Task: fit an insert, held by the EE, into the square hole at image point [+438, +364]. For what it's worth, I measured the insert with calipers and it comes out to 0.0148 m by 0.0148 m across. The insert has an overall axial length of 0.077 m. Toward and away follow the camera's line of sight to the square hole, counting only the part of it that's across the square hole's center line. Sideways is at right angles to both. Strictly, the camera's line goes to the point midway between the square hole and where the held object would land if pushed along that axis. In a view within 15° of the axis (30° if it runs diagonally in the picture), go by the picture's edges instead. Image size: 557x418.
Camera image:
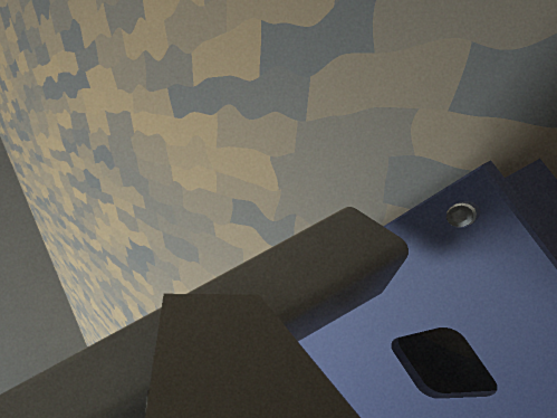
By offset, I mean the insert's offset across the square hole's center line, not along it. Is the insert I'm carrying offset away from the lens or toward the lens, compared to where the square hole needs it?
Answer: It's offset toward the lens.
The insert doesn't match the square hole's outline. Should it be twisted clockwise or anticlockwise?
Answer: clockwise
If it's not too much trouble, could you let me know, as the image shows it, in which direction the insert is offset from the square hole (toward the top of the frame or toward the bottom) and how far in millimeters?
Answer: Toward the top of the frame, 26.4 mm
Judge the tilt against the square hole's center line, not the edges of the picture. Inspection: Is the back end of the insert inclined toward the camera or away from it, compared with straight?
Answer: The back end is inclined 7.5° away from the camera.
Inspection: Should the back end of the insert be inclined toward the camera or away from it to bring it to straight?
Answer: The back end should be inclined 7.5° toward the camera.
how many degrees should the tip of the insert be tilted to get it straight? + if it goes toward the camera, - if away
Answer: -7.5°
